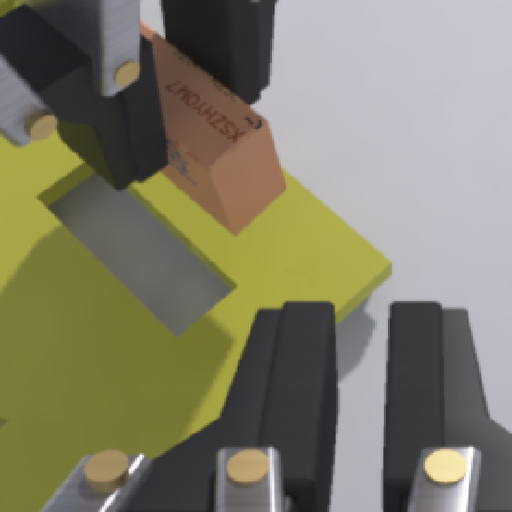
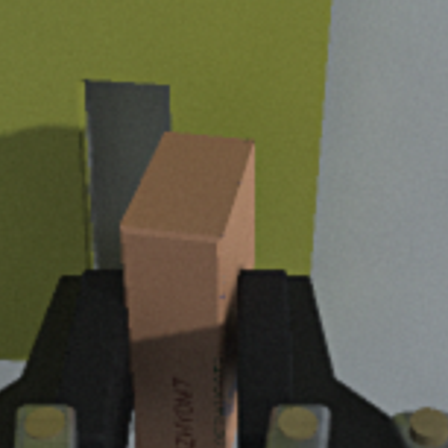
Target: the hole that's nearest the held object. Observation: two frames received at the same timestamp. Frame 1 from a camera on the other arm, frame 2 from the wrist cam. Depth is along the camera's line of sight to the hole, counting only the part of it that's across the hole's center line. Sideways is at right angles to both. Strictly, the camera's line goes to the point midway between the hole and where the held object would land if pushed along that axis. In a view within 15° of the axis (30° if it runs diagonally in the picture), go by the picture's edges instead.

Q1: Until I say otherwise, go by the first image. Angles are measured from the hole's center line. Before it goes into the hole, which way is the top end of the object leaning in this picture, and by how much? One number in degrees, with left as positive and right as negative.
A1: 5.0°

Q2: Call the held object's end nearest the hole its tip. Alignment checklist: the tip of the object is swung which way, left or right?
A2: right

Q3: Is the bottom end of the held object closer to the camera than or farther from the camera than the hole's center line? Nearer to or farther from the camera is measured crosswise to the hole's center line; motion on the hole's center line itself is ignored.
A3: farther

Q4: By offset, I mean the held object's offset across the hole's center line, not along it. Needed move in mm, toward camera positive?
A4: 8 mm

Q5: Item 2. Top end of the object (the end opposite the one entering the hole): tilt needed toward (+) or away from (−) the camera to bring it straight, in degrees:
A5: -2.3°

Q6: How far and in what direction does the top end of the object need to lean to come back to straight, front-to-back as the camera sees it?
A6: 2.3° away from the camera

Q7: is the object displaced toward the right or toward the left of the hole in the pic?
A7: toward the right

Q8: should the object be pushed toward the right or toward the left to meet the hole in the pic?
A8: toward the left

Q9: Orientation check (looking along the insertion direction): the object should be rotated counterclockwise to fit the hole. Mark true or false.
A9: False

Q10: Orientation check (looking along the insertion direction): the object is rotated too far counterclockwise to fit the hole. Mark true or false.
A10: True
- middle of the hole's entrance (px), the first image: (134, 240)
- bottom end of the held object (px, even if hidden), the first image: (186, 150)
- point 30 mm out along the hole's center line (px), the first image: (104, 154)
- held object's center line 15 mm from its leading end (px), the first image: (168, 108)
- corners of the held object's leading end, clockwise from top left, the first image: (93, 111), (140, 73), (283, 190), (236, 234)
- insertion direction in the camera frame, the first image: [-0.03, 0.59, 0.81]
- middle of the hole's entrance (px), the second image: (126, 197)
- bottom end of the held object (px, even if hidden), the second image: (212, 250)
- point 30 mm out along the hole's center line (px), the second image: (89, 315)
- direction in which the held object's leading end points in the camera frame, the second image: [0.18, -0.48, 0.86]
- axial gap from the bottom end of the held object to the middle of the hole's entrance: 14 mm
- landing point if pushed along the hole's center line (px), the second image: (221, 199)
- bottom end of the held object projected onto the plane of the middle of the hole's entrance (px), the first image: (195, 188)

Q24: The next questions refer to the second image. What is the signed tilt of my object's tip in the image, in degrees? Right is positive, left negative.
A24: 5.4°

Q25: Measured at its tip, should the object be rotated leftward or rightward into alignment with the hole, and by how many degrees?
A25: Leftward, 5.4°
